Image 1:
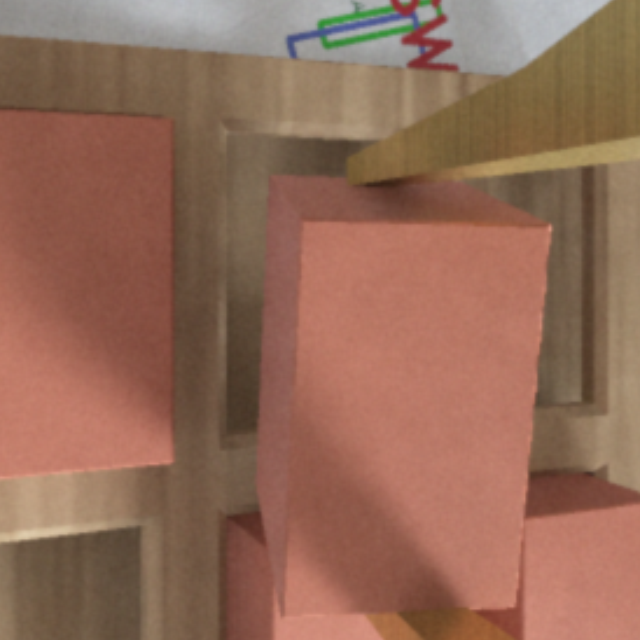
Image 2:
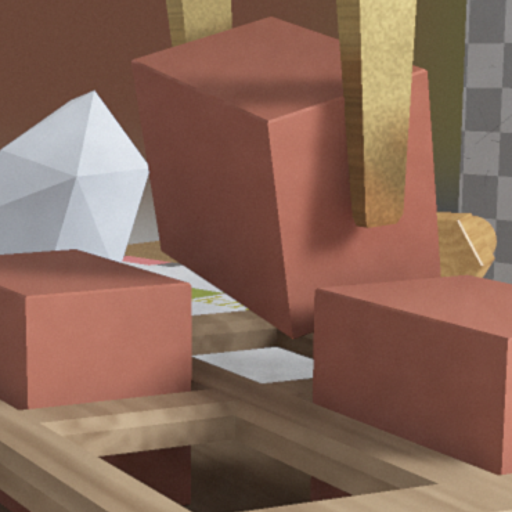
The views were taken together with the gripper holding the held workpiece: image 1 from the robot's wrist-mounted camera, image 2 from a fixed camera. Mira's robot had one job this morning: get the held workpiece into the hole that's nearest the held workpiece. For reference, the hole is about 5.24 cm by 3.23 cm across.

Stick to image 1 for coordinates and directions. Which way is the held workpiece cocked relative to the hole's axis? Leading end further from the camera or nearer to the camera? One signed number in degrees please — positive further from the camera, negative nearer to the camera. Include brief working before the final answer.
Leading end at (356, 333)
30 mm back along its center line: (396, 396)
If it were straight, that would be at (450, 352)
The difference has a component of 41.6 px nearer to the camera
At about 6.53 px/mm, that's 41.6 / 6.53 = 6.4 mm
Its rear end leans asin(6.4 / 30) = 12° that way, so its leading end points further from the camera
=> 12
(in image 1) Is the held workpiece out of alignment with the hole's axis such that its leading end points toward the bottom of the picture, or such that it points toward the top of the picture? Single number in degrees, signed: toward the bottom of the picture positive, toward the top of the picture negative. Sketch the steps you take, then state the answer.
Leading end at (356, 333)
30 mm back along its center line: (396, 396)
If it were straight, that would be at (450, 352)
The difference has a component of 51.0 px toward the bottom of the picture
At about 7.52 px/mm, that's 51.0 / 7.52 = 6.8 mm
Its rear end leans asin(6.8 / 30) = 13° that way, so its leading end points toward the top of the picture
=> -13
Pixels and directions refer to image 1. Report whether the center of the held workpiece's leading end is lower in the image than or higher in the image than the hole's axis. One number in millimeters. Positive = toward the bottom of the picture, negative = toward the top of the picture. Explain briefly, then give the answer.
Leading end at (356, 333), hole at (317, 282)
Gap along the axis ≈ 16.6 mm
Pushed straight in, it lands at (317, 325)
Its miss has a component of 43.1 px toward the bottom of the picture
Scale that way ≈ 5.66 px/mm
Offset = 43.1 / 5.66 = 7.6 mm
=> 7.6
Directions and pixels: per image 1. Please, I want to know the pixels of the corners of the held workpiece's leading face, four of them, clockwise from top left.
(268, 174), (460, 181), (437, 479), (255, 482)
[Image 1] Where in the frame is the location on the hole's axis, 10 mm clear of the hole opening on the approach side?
(340, 284)
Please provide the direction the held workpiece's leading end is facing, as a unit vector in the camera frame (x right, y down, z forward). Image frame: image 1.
[-0.17, -0.19, 0.97]
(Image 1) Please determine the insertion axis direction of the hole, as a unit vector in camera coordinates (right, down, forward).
[-0.42, 0.00, 0.91]
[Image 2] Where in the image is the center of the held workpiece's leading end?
(293, 268)
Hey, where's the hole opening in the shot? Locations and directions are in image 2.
(272, 346)
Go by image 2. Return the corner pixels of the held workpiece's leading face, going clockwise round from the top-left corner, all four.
(161, 252), (293, 206), (441, 285), (293, 340)
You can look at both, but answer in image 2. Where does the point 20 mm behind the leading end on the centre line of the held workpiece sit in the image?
(282, 170)
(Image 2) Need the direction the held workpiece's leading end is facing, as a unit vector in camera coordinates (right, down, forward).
[0.18, 0.86, 0.47]
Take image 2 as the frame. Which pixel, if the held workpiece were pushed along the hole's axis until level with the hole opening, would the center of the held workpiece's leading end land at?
(291, 353)
